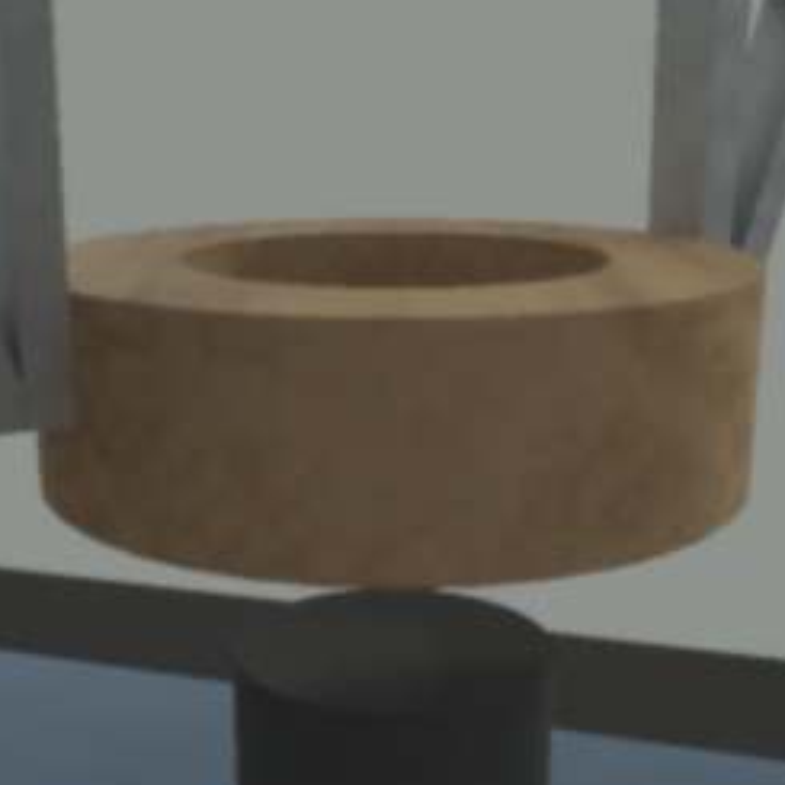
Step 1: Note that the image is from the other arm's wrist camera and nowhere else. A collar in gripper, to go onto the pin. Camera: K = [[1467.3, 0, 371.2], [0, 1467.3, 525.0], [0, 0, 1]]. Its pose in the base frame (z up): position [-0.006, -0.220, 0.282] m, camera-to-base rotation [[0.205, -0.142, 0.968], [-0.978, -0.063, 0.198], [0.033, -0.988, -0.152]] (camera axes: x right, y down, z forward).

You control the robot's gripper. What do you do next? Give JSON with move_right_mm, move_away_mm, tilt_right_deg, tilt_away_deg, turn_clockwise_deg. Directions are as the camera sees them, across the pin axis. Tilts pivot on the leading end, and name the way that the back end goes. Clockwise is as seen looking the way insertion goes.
{"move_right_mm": 0.0, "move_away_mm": 0.0, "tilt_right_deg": 0, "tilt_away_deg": 0, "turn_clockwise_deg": 0}

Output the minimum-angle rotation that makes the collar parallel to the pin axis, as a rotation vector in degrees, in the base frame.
[0, 0, 0]

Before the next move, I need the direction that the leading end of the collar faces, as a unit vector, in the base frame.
[0.16, 0.00, -0.99]

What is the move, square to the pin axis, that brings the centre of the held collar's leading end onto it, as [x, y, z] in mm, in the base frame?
[0.0, 0.0, 0.0]

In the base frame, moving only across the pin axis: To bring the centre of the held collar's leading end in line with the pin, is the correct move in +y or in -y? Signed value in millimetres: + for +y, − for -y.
0.0

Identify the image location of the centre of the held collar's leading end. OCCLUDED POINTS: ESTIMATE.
[394, 471]

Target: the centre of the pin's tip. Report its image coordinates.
[393, 643]

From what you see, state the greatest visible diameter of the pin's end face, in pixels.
323 px

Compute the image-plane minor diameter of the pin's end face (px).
123 px

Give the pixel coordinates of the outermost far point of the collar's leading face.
[394, 395]

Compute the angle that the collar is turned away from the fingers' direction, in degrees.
0 degrees

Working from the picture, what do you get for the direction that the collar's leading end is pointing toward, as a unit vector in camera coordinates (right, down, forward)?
[0.00, 0.95, 0.30]

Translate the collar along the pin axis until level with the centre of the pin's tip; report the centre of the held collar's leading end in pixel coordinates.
[393, 643]

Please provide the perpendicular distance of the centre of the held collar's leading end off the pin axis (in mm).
0.0 mm
